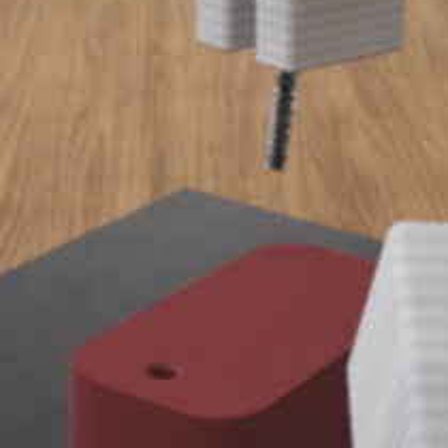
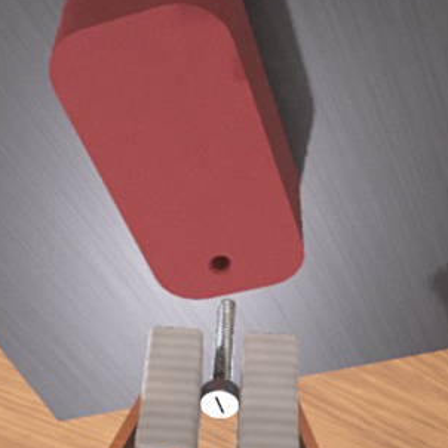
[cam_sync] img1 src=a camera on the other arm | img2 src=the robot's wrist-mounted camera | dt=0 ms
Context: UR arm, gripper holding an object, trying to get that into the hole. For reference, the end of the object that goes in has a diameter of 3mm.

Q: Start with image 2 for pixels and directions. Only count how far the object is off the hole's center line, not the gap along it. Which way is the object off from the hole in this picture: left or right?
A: right
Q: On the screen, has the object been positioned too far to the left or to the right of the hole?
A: It has been positioned too far to the right.
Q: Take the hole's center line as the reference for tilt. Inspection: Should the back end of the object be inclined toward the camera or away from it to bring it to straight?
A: The back end should be inclined 7° away from the camera.
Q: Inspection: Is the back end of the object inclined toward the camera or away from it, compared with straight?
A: The back end is inclined 7° toward the camera.
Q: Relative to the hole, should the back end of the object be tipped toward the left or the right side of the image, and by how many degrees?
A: Toward the right side, 2 degrees
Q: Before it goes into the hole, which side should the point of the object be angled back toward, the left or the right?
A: It should be angled back toward the left.
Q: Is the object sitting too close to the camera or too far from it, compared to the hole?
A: Too close
